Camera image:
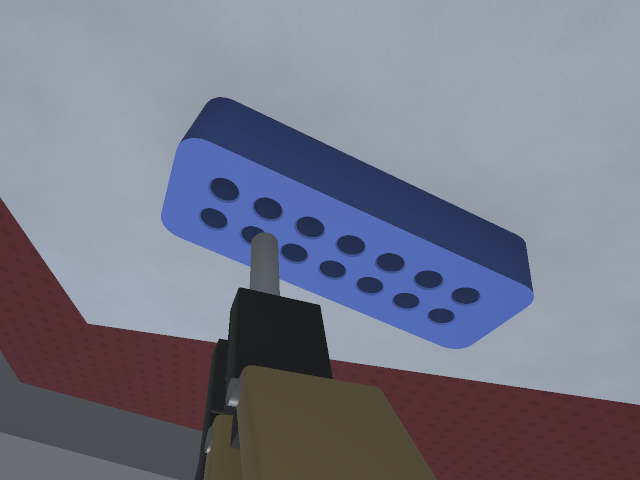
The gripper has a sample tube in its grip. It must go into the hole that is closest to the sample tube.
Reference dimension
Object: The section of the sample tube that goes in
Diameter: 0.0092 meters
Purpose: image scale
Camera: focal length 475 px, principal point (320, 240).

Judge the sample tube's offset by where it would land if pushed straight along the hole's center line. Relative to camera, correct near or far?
Near

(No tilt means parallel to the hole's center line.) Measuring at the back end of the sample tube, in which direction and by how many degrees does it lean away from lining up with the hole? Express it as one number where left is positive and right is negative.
-11.6°

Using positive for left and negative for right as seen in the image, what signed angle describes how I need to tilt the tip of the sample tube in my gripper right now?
-11.6°

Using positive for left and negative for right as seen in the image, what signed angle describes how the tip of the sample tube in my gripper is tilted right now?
11.6°

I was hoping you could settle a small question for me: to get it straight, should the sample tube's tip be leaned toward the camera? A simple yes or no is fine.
Yes

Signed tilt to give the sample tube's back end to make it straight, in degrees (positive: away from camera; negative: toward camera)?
+14.6°

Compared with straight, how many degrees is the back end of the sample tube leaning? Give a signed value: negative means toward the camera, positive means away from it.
-14.6°

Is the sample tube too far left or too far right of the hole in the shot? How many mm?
Right, 3.1 mm

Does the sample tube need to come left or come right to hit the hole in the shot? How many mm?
Left, 3.1 mm
